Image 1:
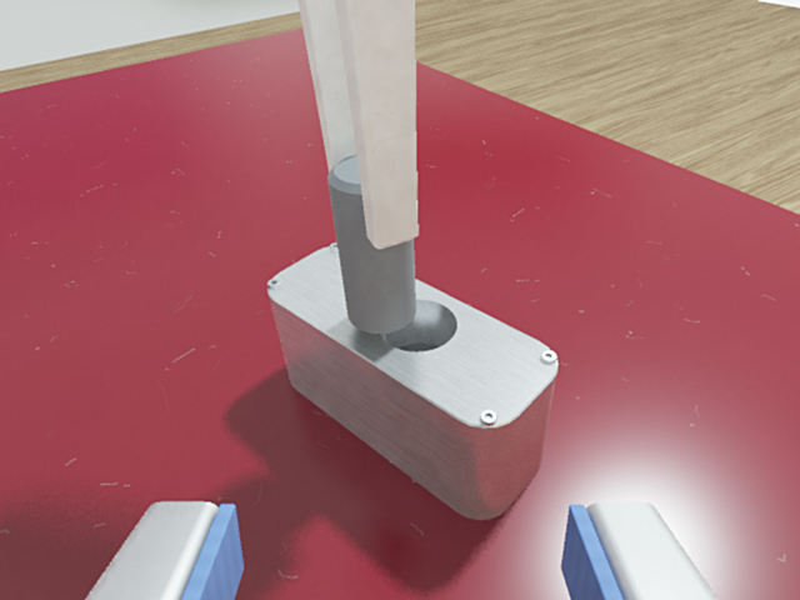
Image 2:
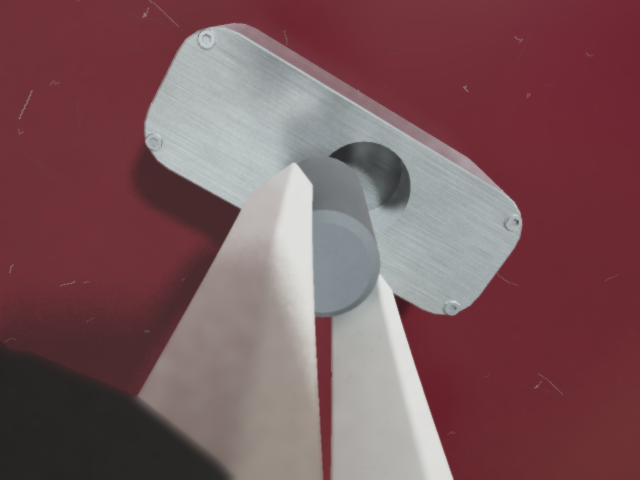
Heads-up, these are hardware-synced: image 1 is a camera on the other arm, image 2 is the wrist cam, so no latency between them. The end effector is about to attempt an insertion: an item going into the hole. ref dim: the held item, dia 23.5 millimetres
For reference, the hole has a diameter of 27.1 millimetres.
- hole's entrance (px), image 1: (417, 324)
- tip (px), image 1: (382, 314)
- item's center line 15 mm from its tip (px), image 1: (378, 279)
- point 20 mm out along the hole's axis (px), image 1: (415, 277)
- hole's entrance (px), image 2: (363, 188)
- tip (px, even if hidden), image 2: (320, 196)
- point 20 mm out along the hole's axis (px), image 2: (368, 209)
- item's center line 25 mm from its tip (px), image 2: (321, 223)
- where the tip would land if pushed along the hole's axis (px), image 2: (320, 192)
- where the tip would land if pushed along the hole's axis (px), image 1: (383, 323)
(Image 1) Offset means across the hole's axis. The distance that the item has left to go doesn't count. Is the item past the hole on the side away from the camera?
Yes
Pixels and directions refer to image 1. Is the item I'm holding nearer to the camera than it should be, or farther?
It's farther than it should be.
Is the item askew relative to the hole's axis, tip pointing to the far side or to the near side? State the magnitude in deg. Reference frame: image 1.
0 deg
